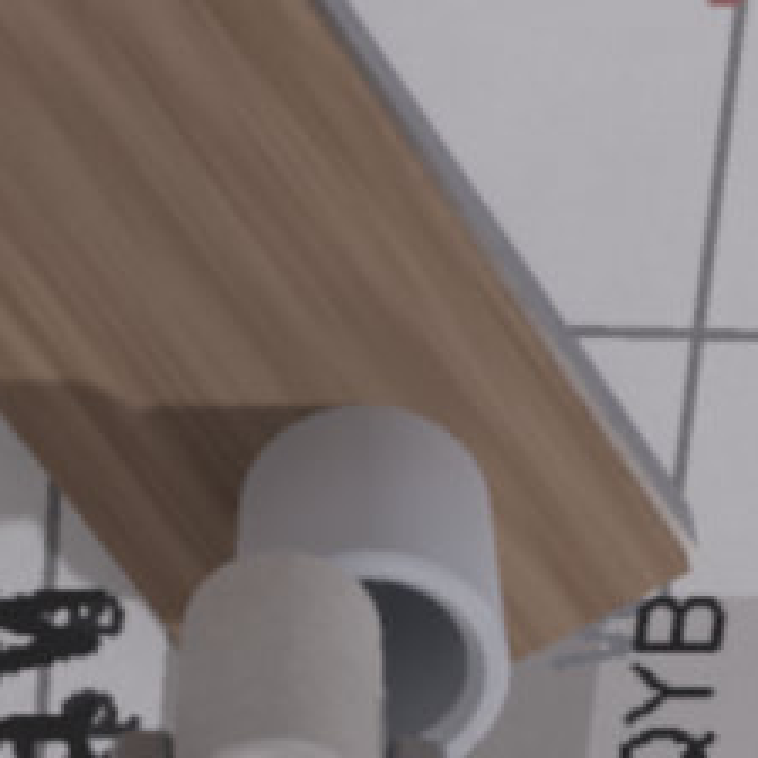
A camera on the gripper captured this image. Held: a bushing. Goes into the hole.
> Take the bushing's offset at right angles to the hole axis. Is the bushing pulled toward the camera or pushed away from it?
pulled
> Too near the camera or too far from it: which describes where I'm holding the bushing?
Too near the camera.
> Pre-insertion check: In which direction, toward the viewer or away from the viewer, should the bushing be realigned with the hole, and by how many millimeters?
Away from the viewer, 4 mm
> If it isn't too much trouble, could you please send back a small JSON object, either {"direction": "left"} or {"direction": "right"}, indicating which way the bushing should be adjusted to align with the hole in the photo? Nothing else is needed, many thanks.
{"direction": "right"}
